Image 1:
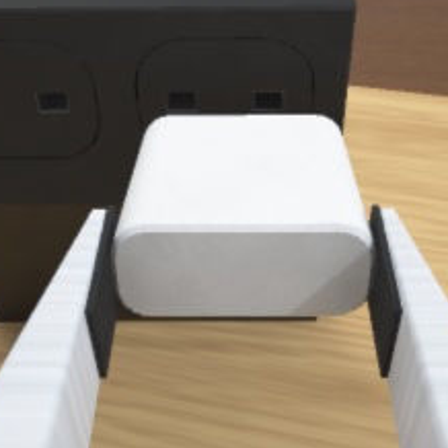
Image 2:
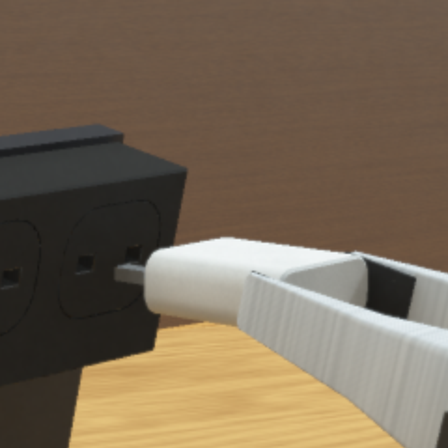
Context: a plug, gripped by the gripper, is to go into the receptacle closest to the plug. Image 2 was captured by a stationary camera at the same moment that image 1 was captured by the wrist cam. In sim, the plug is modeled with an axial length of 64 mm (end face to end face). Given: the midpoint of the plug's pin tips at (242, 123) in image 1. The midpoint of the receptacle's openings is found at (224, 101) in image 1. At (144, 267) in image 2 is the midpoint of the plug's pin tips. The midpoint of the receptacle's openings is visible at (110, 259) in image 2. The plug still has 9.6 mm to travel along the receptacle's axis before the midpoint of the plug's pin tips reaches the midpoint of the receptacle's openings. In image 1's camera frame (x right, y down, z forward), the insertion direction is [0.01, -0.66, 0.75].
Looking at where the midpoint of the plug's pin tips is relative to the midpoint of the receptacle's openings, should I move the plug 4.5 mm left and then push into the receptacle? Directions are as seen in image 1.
No. Swing the plug's rear end 12.0 degrees away from the camera, pivoting on its tip. Then make that move, and guide it straight in.
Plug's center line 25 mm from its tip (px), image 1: (242, 169)
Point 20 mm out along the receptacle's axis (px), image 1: (223, 149)
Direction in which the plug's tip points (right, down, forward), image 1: [0.01, -0.49, 0.87]
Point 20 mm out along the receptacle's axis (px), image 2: (161, 281)
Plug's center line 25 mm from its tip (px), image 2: (211, 277)
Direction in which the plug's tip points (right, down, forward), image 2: [-0.68, -0.11, 0.72]
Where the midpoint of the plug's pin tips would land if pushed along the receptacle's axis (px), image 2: (120, 257)
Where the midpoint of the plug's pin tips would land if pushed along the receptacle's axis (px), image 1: (242, 101)
